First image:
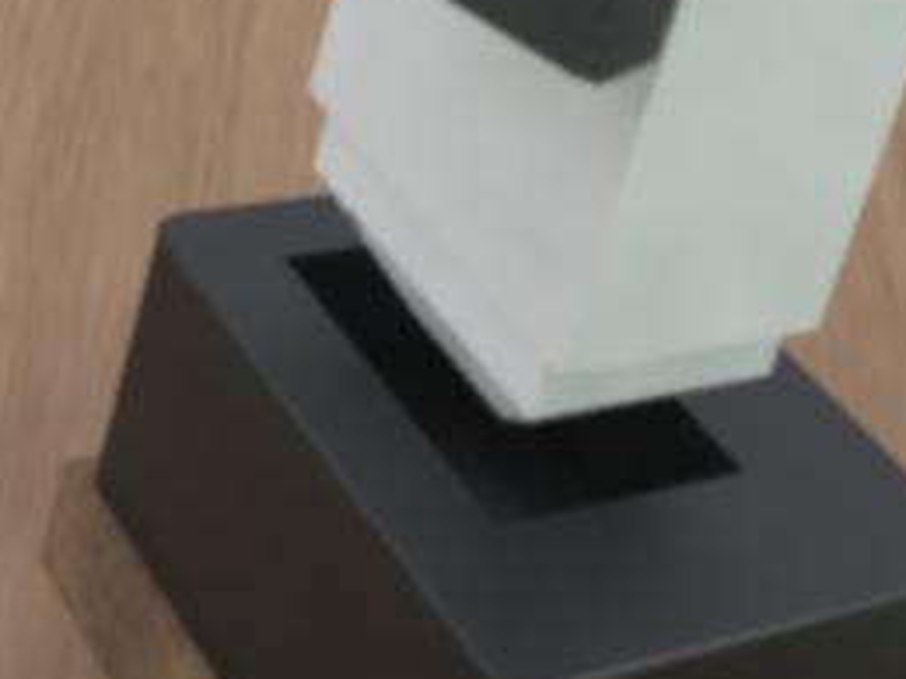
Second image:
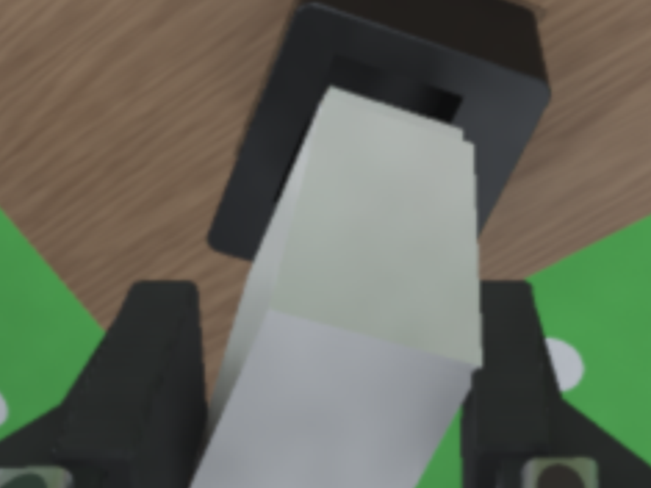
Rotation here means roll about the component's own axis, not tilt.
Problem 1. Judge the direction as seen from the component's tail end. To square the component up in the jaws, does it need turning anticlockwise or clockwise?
Anticlockwise

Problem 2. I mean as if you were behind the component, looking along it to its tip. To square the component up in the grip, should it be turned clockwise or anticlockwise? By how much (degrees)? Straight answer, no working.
Anticlockwise, 20°

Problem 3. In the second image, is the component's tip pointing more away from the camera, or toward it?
Away
